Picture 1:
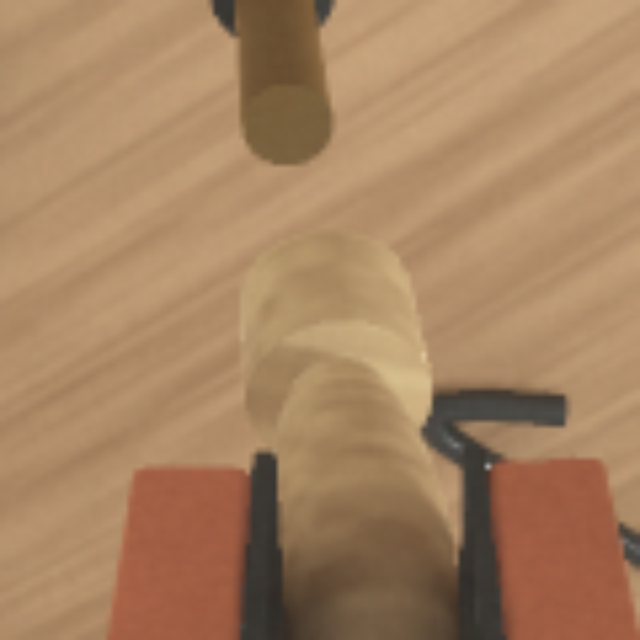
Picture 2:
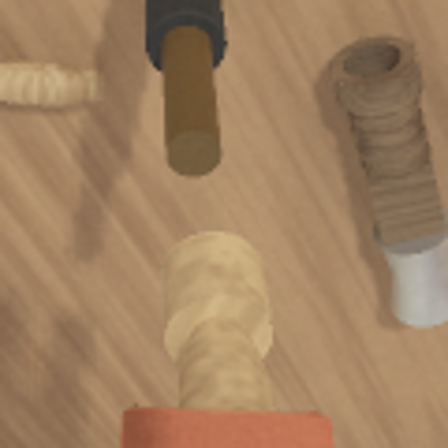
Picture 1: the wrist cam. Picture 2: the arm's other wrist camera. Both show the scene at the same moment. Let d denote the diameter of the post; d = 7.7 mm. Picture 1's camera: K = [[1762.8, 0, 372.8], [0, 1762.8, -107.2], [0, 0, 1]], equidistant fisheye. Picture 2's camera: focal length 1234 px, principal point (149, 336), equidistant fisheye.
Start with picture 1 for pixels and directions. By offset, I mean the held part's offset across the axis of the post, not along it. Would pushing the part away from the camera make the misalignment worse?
Yes

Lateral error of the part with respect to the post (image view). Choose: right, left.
Right

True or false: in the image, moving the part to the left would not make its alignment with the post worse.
True
